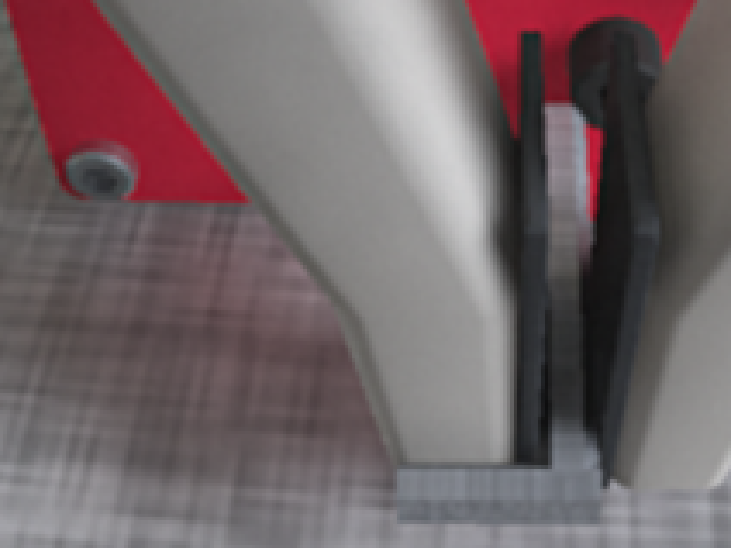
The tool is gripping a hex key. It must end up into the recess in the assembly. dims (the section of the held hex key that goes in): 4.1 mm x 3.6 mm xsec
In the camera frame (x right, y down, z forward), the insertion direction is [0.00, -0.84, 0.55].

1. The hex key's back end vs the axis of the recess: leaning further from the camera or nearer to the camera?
further
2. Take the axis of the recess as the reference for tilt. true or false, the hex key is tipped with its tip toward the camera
true
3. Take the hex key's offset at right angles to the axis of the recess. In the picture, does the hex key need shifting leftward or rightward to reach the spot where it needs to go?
It needs shifting rightward.
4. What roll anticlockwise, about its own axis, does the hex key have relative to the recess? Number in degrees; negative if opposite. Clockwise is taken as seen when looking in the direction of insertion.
5
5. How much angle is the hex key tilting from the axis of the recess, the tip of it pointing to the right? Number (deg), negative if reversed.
1
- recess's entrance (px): [619, 100]
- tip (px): [557, 117]
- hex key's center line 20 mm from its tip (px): [563, 346]
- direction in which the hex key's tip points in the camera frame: [0.01, -0.90, 0.44]
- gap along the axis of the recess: 2.4 mm
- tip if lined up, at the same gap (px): [622, 121]
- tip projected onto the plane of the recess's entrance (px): [556, 96]
